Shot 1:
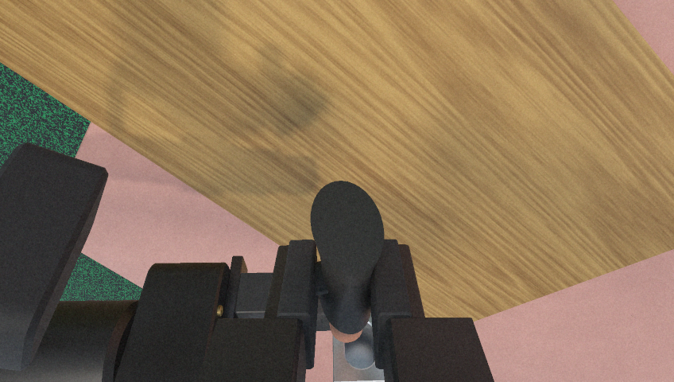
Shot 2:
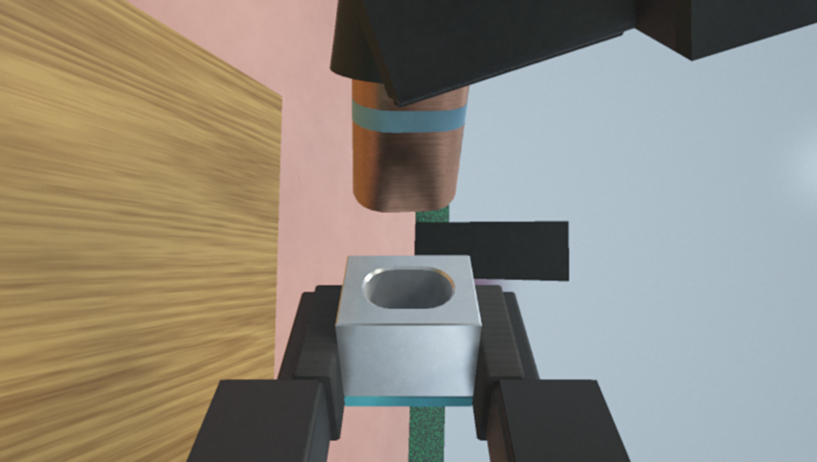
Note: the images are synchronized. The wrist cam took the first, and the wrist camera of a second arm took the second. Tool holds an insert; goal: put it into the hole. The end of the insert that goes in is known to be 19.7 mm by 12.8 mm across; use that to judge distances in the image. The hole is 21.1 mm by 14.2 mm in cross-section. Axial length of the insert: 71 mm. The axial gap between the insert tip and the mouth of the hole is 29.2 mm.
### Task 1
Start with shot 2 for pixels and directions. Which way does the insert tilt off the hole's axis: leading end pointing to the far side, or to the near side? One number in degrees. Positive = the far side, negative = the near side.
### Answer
0

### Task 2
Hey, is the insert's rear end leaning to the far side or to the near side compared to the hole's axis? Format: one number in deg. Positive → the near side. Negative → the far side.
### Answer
0

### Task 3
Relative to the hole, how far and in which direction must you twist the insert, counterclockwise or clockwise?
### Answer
Twist it 10° clockwise.

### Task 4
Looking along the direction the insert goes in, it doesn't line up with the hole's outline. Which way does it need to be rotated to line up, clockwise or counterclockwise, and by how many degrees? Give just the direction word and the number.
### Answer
clockwise 10

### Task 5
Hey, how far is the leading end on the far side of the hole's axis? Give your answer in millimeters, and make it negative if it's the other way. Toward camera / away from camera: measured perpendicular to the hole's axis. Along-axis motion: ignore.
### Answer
-7.0

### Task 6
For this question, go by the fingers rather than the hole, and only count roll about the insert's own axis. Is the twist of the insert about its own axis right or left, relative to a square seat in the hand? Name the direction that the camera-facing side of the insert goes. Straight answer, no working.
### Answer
right

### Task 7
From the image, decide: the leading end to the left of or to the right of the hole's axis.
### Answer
left

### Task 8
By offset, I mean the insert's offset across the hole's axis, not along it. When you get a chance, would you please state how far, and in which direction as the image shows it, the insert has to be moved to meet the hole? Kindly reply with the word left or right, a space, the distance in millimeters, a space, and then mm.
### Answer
right 0.8 mm

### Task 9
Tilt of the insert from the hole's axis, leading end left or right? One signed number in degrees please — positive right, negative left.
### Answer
-3
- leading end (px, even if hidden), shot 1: x=344, y=317
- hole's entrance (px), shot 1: x=360, y=343
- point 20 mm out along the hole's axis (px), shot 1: x=361, y=327
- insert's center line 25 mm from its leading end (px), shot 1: x=345, y=293
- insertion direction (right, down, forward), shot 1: [0.02, 0.63, 0.78]
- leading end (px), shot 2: x=404, y=195
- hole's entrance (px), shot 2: x=408, y=286
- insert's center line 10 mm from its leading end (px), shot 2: x=407, y=147
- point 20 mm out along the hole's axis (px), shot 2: x=408, y=216
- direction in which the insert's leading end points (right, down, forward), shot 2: [-0.06, 0.83, 0.56]
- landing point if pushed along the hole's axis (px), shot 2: x=405, y=306
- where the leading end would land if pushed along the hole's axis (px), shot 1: x=344, y=342
